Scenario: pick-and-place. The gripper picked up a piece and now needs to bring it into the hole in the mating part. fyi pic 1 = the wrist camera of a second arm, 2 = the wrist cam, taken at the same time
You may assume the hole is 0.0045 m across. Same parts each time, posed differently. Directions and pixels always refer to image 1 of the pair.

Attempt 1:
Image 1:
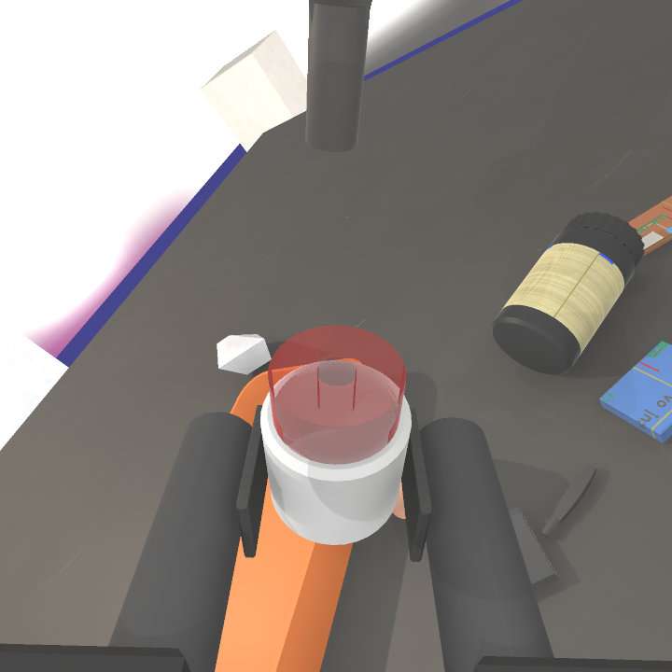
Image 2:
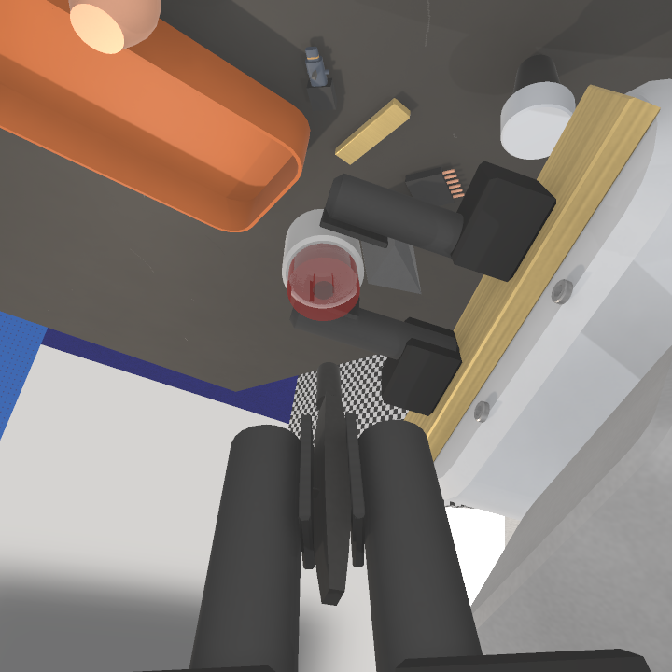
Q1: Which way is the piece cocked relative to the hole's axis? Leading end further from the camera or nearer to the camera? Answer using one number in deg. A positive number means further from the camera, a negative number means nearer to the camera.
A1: -2
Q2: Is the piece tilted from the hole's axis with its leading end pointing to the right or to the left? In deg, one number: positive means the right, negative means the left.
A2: -3
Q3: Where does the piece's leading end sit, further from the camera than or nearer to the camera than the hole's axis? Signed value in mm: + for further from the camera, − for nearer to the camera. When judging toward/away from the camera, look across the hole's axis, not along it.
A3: -0.7
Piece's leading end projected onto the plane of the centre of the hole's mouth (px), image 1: [329, 374]

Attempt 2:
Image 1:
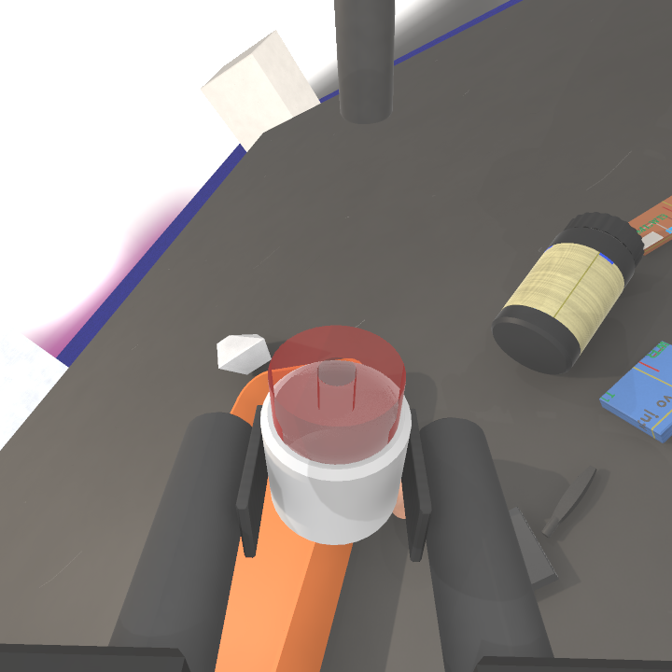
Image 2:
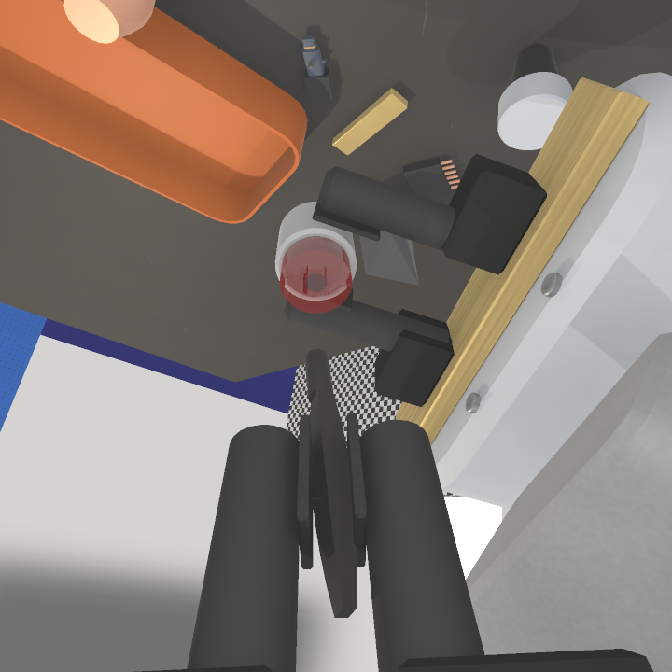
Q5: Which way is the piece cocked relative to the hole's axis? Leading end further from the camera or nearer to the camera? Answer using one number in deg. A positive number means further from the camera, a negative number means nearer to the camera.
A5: 6
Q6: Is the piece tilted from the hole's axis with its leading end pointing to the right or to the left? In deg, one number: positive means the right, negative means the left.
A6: 4
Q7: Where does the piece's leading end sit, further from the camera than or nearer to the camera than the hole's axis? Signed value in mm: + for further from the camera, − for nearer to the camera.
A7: 0.6
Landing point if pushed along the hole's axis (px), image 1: [352, 367]

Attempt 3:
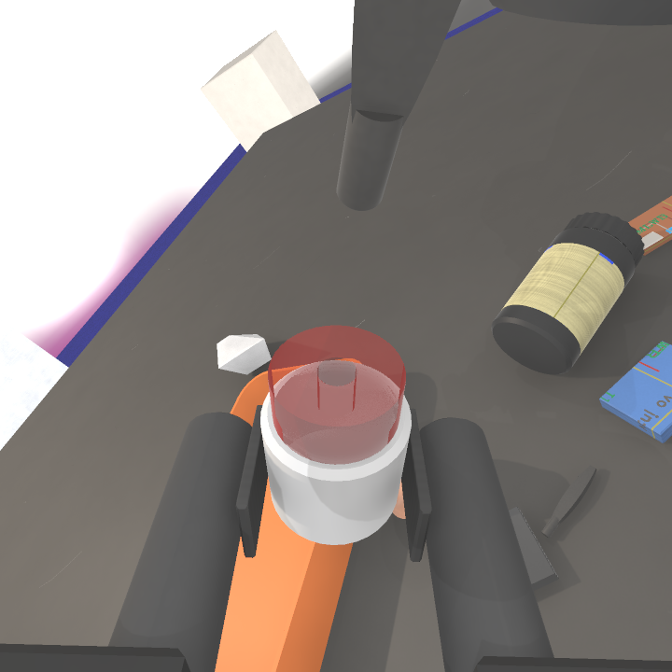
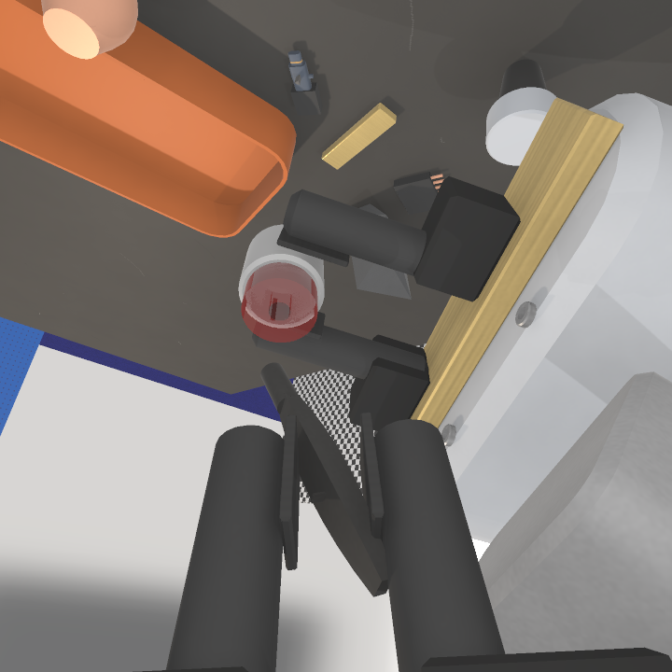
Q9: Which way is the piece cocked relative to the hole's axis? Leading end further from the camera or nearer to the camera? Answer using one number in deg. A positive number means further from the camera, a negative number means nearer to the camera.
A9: 21
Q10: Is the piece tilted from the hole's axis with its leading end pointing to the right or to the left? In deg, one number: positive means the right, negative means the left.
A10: -7
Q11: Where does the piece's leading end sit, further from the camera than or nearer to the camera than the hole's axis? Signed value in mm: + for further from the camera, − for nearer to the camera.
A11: 0.5
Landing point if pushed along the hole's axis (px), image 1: [350, 368]

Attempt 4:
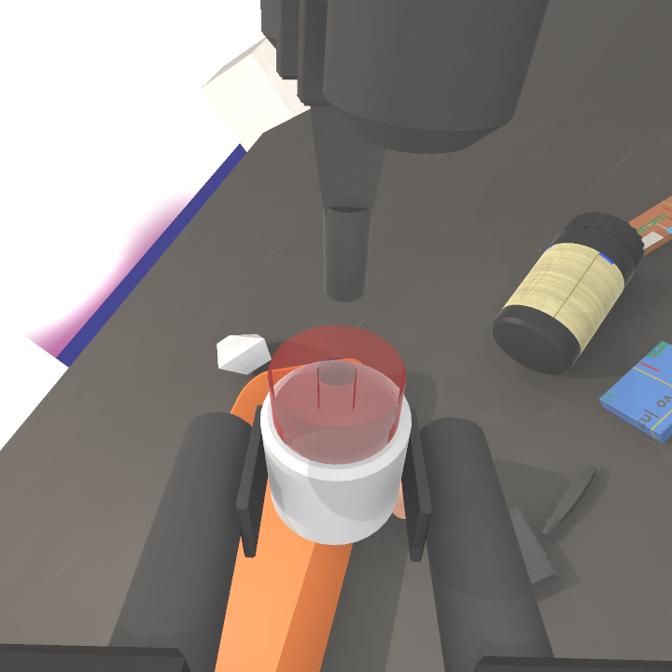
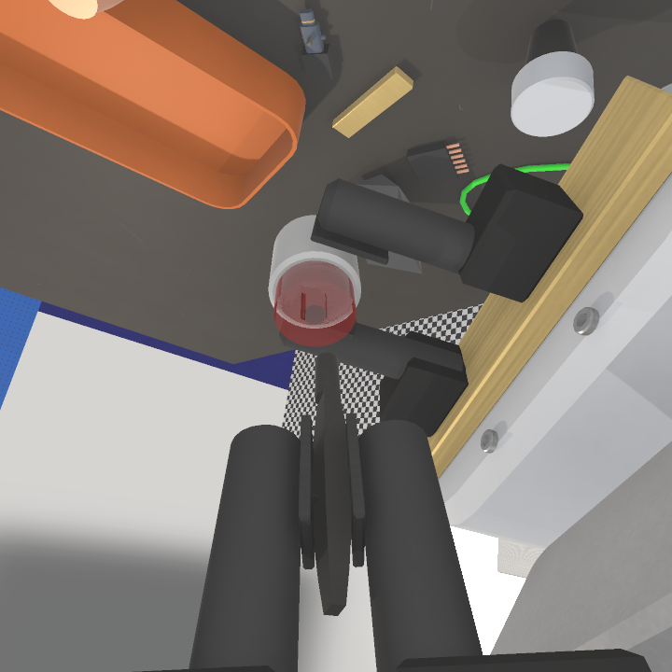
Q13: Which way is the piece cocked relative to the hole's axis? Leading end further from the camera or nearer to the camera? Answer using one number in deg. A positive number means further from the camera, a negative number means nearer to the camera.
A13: 0
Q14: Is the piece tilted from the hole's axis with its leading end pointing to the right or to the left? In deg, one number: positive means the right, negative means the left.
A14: 0
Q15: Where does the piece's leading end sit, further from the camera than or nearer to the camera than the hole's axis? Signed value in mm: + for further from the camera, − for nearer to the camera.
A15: -1.8
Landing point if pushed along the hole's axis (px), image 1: [342, 382]
